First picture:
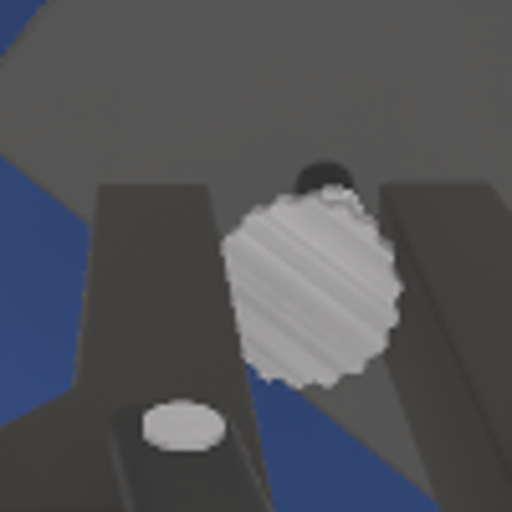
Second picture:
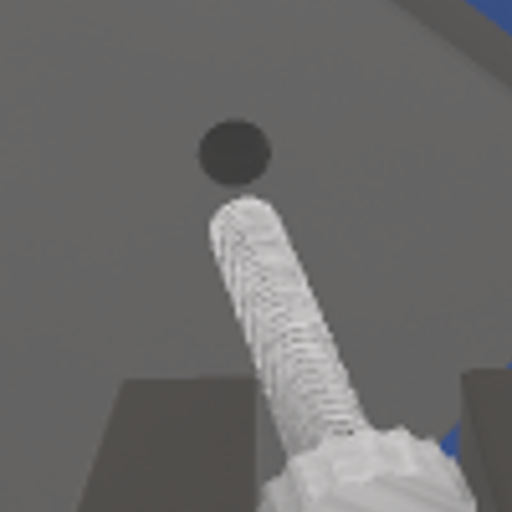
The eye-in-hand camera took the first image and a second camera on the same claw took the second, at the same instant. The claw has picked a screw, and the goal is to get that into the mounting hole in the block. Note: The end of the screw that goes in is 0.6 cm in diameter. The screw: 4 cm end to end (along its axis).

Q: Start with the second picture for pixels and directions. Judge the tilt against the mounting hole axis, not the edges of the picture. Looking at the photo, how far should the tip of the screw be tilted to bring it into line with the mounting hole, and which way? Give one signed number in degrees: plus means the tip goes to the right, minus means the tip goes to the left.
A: 6°
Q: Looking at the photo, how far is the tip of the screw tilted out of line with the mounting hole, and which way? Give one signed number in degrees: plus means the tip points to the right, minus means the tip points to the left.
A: -6°
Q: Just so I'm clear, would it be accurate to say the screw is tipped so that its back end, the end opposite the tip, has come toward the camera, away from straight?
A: No
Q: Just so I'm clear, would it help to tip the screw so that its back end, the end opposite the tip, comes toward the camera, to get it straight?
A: Yes
